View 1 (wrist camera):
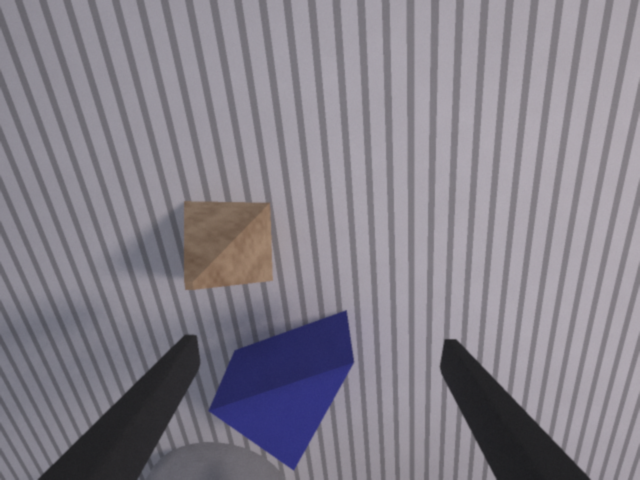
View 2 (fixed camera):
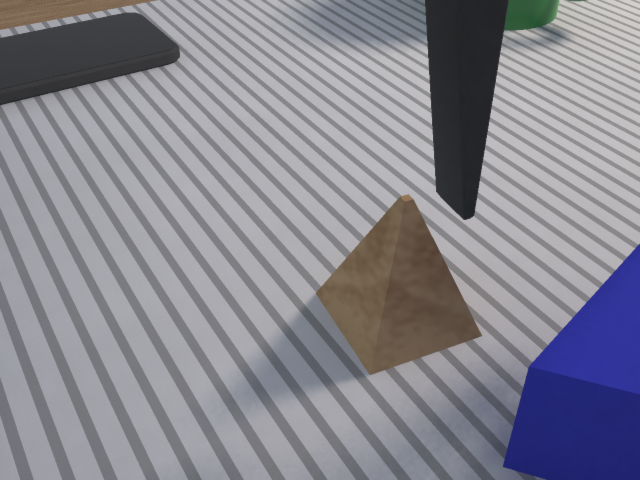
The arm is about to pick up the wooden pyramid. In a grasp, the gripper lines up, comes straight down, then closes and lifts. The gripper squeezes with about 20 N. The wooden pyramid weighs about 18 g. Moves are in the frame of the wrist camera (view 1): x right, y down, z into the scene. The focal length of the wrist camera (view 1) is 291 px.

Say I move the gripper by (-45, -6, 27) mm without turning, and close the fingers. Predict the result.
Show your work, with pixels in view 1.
Open fingertips: (121, 312) and (312, 315)
Their height above the table: 29 mm
Way in: clear.
Between the pads: nothing. They close 7 mm to the side of it.
Answer: The fingers miss it, and close on air.
